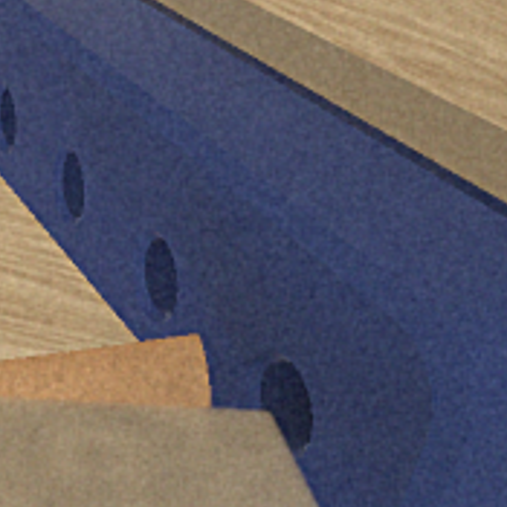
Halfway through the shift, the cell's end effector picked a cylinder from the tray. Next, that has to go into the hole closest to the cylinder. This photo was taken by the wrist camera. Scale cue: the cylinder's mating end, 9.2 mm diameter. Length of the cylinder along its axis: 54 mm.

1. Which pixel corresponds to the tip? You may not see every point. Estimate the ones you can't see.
(201, 378)
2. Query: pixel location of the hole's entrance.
(276, 406)
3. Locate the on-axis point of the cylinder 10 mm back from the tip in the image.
(101, 391)
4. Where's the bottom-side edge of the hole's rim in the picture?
(286, 452)
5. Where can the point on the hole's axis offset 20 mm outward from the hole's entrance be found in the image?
(93, 441)
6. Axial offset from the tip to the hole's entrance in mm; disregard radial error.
7.4 mm
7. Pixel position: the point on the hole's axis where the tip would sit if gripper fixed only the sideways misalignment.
(210, 419)
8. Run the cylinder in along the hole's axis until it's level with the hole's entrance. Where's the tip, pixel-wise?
(267, 366)
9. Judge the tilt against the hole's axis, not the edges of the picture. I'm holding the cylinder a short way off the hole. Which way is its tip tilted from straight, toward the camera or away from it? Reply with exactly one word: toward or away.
toward
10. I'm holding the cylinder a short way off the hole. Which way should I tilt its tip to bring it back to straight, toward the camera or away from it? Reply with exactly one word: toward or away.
away
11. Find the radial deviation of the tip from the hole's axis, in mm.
4.2
